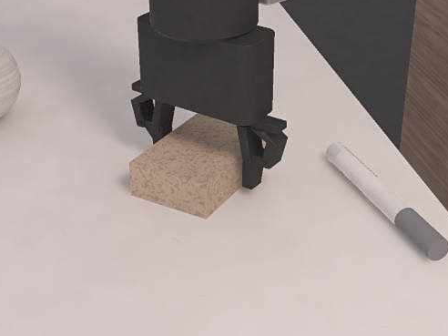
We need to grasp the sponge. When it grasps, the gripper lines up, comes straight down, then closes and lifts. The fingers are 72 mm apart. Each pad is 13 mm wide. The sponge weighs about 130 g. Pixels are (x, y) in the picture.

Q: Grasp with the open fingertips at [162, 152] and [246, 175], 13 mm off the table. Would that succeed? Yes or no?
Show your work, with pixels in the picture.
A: Way in: clear.
The fingers overlap it by 14 mm from their tips.
Width at the pads: 62 mm
Once gripped, the pads press on it head-on.
Weight: about 130 g
Center of mass: [203, 161], 3 mm horizontally from the middle of where it's gripped
The pads can hold that.
Answer: Yes
